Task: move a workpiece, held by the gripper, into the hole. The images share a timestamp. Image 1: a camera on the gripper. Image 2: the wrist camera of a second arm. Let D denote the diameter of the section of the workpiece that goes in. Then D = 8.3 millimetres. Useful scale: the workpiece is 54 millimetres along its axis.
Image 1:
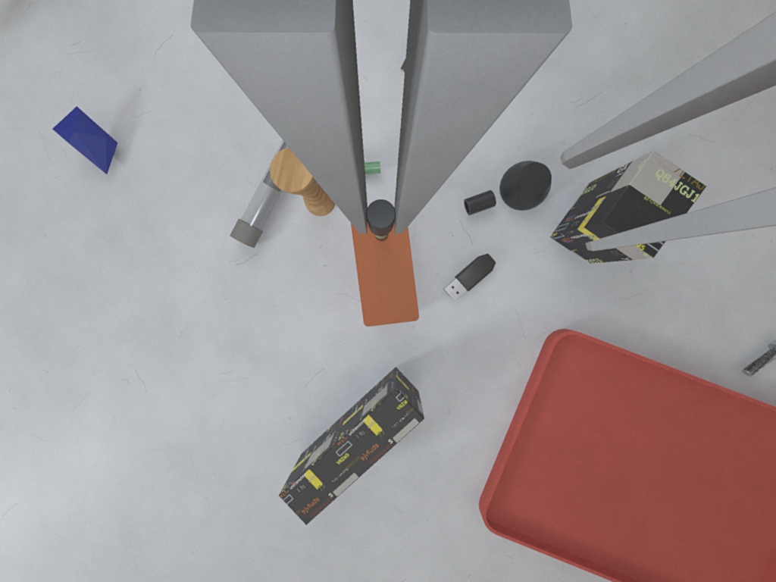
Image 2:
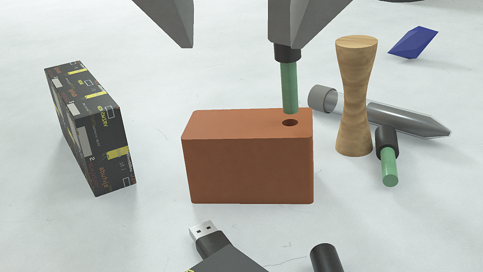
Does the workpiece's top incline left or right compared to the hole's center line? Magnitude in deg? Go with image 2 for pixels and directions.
0°
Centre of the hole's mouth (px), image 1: x=381, y=234
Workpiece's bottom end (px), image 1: x=380, y=231
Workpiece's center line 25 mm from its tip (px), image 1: x=380, y=224
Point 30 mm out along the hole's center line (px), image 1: x=379, y=226
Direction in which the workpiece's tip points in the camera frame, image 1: [0.00, -0.04, 1.00]
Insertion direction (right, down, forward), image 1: [0.04, -0.04, 1.00]
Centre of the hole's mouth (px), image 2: x=290, y=122
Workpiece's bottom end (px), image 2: x=290, y=110
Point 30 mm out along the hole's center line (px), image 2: x=287, y=69
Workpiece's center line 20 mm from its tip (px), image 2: x=288, y=75
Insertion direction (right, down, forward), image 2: [0.09, 0.88, 0.47]
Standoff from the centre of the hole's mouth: 6.9 mm
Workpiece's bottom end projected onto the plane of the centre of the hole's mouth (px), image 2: x=291, y=122
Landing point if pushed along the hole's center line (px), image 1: x=381, y=233
